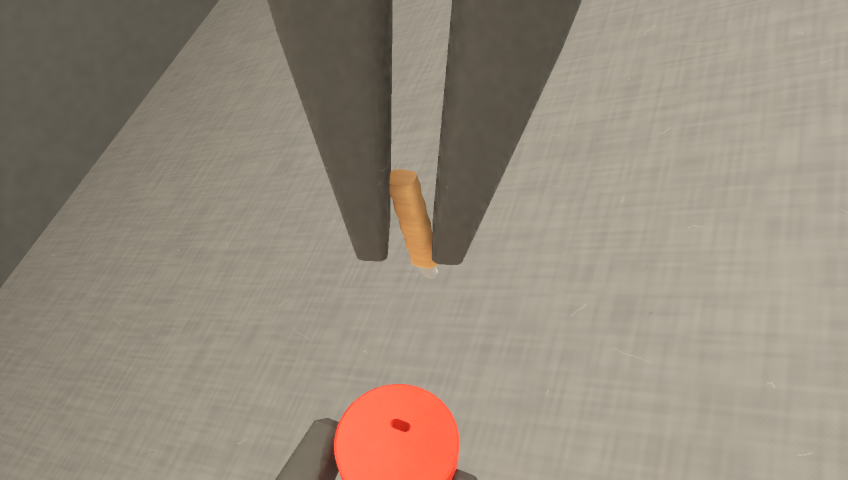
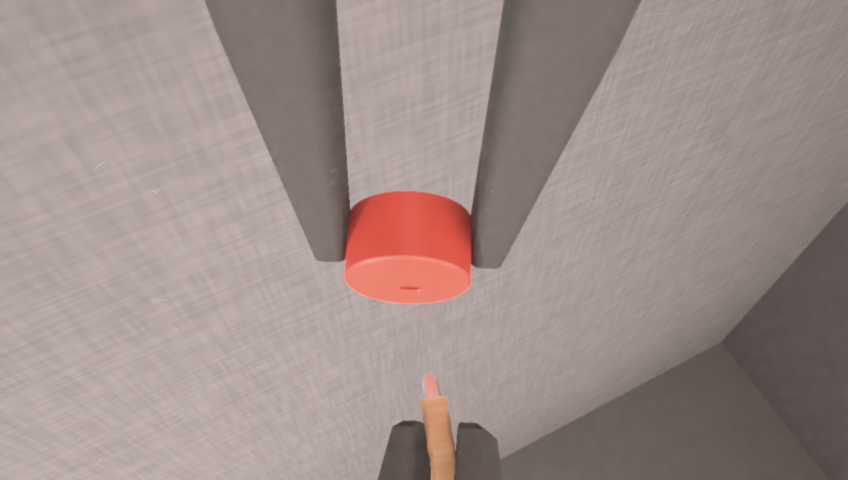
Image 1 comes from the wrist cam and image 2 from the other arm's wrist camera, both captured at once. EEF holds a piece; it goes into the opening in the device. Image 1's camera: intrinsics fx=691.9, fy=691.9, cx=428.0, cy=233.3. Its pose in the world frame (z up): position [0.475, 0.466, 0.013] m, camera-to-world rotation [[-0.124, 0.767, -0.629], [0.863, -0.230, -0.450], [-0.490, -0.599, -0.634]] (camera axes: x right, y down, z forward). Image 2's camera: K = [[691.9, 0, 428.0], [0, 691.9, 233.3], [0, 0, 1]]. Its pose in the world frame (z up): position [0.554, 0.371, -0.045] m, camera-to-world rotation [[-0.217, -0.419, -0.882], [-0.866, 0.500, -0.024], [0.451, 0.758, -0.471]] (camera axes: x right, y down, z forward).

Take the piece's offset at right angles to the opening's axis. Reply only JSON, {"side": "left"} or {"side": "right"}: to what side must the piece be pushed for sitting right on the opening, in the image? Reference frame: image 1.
{"side": "left"}
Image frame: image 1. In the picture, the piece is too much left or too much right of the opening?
Too much right
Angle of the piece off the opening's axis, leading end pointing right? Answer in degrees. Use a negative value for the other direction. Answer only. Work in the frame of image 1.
10.1
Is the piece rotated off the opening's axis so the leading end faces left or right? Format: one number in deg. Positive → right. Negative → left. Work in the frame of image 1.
10.1
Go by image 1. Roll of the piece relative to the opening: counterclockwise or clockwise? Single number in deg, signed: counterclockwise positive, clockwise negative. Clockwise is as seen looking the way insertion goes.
-0.7
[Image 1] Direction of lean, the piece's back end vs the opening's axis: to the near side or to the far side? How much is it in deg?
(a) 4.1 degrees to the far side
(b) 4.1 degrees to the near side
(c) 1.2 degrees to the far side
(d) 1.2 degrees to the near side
a
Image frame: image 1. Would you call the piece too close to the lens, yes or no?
No
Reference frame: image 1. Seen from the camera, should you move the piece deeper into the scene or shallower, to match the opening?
Shallower
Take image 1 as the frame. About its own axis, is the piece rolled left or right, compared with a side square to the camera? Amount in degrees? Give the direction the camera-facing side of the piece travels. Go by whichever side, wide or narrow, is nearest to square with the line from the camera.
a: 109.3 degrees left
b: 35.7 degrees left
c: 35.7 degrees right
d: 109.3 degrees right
b
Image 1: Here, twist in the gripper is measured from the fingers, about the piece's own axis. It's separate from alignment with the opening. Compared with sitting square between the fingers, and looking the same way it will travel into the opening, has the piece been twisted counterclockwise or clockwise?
clockwise
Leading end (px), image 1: (430, 276)
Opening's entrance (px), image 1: (400, 424)
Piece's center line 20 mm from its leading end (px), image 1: (414, 222)
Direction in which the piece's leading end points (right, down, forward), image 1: [0.19, 0.67, 0.72]
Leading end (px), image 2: (429, 374)
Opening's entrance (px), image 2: (410, 288)
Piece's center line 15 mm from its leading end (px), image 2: (438, 430)
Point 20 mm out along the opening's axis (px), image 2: (406, 374)
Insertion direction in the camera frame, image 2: [0.03, -0.91, 0.42]
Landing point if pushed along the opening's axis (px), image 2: (430, 333)
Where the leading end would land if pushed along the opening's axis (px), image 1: (430, 302)
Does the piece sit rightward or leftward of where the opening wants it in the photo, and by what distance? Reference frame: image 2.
Rightward, 5.5 mm
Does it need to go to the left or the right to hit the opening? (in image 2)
left
